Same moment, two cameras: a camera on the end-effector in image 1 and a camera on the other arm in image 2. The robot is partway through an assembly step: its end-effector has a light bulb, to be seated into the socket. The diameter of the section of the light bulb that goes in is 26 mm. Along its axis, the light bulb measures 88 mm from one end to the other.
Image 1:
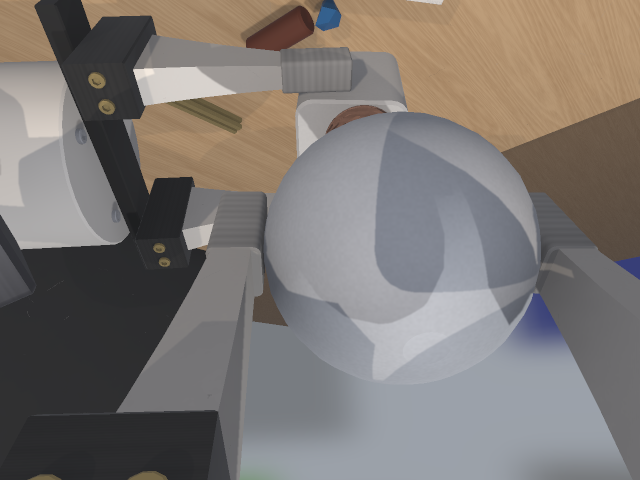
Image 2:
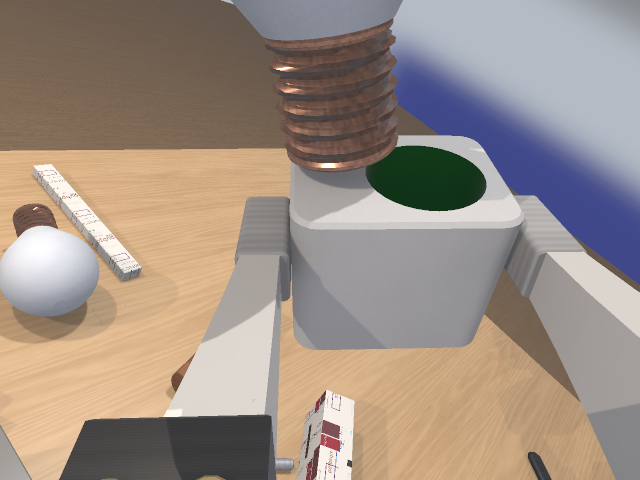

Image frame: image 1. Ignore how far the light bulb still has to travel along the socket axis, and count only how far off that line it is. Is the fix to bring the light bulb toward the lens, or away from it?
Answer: Away from the lens, 19 mm.
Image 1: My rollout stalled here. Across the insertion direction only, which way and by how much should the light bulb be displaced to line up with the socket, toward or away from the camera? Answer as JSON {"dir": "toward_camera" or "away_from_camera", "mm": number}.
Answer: {"dir": "away_from_camera", "mm": 19}
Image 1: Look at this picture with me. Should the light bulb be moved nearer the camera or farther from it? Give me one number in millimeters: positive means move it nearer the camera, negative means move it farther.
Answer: -19 mm
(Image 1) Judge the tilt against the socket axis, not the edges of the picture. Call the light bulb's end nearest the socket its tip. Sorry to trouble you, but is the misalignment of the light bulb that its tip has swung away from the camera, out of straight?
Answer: Yes
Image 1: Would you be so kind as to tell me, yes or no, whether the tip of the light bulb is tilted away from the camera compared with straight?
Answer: Yes
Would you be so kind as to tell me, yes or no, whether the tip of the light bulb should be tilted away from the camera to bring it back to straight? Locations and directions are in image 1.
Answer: No
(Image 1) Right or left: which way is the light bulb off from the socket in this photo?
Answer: It's off to the right.
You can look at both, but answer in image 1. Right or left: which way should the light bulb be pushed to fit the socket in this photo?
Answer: It should be pushed to the left.
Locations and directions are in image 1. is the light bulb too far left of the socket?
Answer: no
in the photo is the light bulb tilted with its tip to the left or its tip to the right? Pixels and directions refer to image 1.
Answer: left
